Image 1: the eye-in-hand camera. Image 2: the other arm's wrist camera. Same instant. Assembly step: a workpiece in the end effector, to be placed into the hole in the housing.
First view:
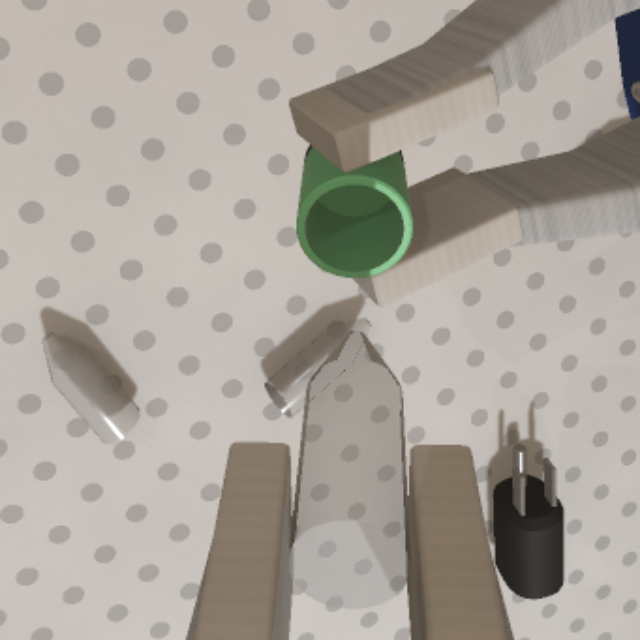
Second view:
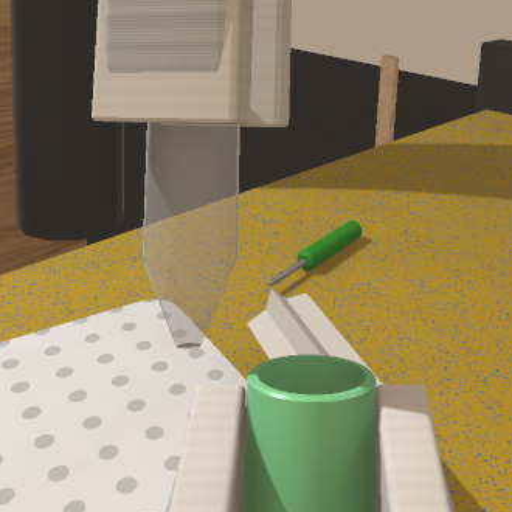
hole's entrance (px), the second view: (311, 374)
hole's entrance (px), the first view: (354, 229)
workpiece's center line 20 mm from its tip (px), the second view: (191, 211)
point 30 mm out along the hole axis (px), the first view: (355, 353)
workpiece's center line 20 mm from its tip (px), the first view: (353, 433)
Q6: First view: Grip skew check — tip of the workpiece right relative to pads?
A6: yes
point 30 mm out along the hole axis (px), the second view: (315, 164)
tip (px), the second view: (188, 346)
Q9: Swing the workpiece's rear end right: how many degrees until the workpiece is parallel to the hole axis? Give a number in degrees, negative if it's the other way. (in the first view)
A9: +2
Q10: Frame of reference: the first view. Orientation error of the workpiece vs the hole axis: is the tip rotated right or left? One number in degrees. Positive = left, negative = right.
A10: -2
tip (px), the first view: (356, 339)
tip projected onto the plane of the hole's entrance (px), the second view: (187, 362)
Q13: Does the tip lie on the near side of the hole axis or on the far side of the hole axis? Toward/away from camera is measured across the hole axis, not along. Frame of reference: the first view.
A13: far side
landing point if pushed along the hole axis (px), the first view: (355, 330)
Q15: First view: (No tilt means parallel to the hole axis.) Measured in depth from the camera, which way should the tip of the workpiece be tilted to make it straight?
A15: Away from the camera
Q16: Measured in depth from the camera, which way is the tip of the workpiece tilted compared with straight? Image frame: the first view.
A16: Toward the camera
